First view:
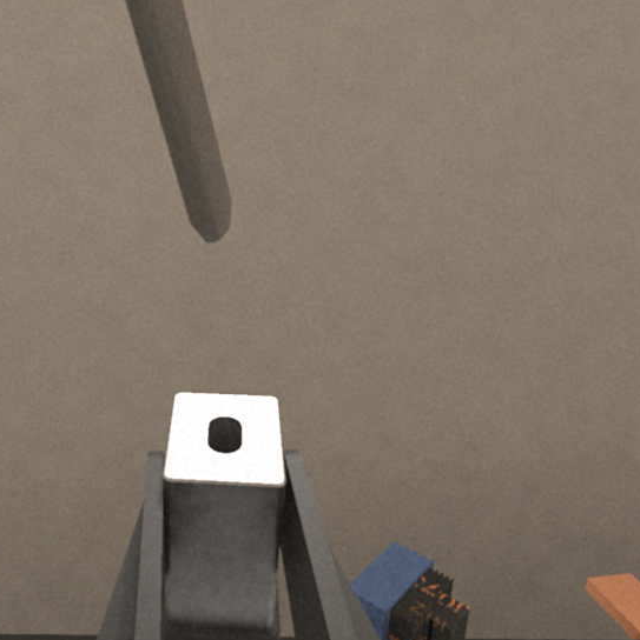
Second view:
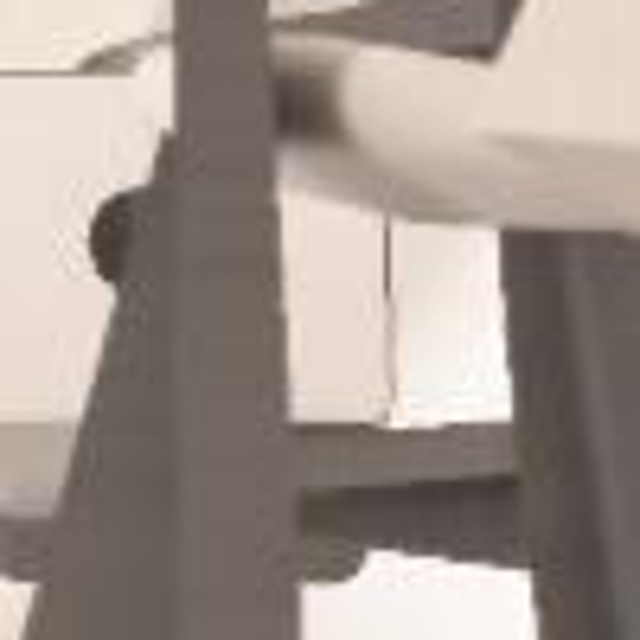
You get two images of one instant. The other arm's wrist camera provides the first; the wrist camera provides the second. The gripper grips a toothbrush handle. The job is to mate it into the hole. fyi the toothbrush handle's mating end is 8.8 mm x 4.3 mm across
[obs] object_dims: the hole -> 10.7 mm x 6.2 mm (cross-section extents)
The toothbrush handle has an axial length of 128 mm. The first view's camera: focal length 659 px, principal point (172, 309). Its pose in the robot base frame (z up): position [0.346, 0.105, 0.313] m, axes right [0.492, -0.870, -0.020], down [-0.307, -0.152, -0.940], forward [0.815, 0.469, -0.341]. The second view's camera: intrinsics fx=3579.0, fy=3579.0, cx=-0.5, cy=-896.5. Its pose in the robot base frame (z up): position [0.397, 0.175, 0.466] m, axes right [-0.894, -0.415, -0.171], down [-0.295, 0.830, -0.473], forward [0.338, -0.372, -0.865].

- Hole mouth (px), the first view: (225, 434)
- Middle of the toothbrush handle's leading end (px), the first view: (217, 234)
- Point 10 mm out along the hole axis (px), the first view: (226, 387)
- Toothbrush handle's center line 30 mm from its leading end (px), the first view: (160, 24)
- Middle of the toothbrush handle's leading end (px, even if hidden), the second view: (208, 113)
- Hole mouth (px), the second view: (179, 241)
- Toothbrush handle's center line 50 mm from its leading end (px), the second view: (363, 129)
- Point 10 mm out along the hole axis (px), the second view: (181, 201)
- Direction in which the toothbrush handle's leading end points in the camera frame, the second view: [-0.05, 0.26, 0.96]
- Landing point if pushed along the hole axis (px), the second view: (199, 278)
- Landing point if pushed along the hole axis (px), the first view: (212, 437)
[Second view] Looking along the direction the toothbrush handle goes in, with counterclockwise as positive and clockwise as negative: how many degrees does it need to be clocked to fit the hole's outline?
26.9°
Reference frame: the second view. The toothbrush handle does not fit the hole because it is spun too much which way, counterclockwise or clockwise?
clockwise
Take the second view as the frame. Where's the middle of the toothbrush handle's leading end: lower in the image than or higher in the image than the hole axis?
Lower
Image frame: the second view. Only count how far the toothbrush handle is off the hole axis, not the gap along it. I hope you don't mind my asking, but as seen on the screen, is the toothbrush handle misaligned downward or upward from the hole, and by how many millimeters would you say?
Downward, 2.1 mm
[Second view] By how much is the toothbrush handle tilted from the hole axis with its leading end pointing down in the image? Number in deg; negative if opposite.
-14.7
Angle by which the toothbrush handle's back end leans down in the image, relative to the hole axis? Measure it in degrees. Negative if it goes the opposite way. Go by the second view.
+14.7
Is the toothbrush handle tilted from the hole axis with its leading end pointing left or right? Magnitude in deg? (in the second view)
Left, 5.1°
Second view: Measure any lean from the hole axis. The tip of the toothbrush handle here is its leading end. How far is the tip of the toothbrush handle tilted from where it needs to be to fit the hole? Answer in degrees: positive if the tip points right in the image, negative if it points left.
-5.1°
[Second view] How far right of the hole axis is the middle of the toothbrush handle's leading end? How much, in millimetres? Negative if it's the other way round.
+1.1
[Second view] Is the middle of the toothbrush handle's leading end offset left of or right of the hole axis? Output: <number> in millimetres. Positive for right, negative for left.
+1.1
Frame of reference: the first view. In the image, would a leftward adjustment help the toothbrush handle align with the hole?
No
